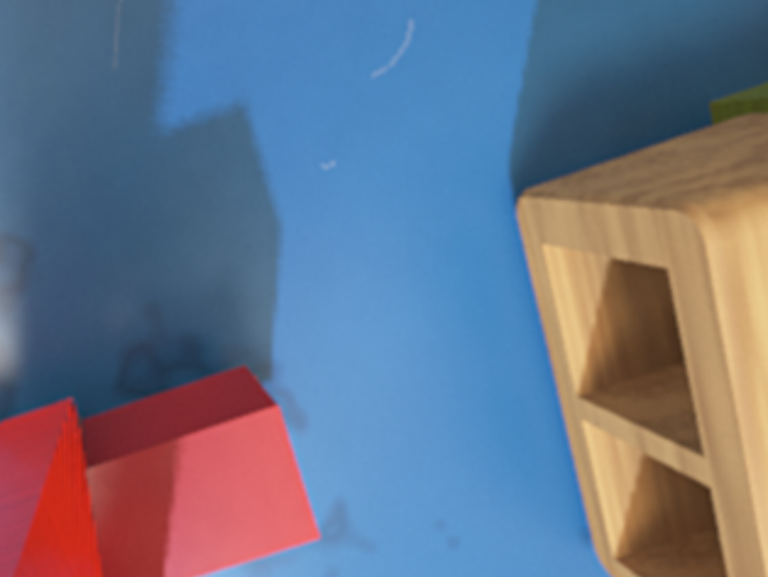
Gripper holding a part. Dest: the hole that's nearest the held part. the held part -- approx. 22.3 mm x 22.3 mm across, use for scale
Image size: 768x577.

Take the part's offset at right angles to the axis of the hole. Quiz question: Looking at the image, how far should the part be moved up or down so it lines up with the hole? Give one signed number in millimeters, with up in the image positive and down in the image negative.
-0.8 mm

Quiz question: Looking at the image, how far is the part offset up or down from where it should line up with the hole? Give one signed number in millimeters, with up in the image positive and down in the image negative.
+0.8 mm
